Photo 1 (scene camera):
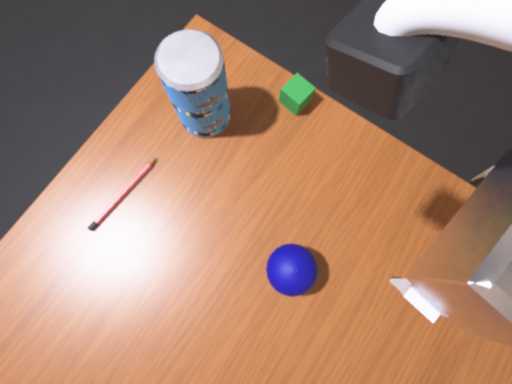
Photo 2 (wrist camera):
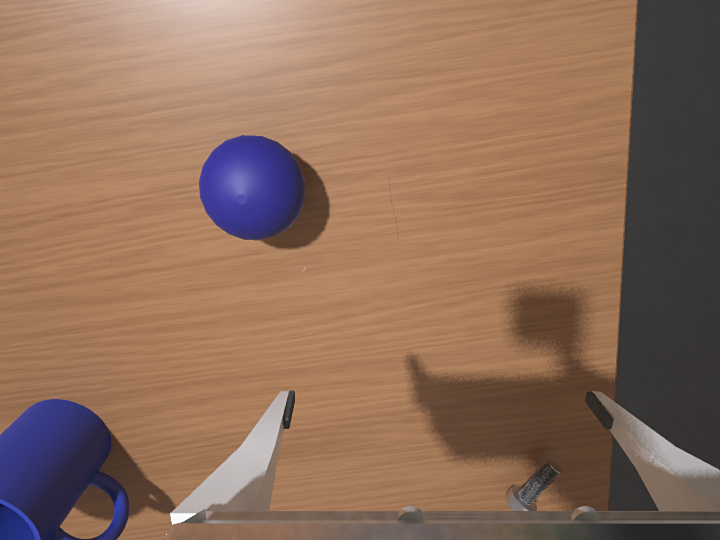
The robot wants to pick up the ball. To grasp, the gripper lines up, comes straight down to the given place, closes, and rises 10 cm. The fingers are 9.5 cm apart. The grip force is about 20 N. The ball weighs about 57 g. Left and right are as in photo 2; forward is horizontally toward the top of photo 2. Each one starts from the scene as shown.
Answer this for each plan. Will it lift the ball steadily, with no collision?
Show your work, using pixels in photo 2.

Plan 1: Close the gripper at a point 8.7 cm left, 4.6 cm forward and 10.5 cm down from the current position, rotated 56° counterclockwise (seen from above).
Open fingertips: [194, 265] and [288, 110]
Their height above the table: 5.0 cm
Way in: clear.
The fingers overlap it by 0.7 cm from their tips.
They meet a corner or a slope.
That's too steep for friction to hold.
Answer: No.

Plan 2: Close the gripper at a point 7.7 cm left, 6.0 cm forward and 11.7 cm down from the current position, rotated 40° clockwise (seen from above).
Open fingertips: [183, 99] and [332, 219]
Their height above the table: 3.8 cm
Way in: clear.
The fingers overlap it by 1.5 cm from their tips.
They meet a corner or a slope.
That's too steep for friction to hold.
Answer: No.
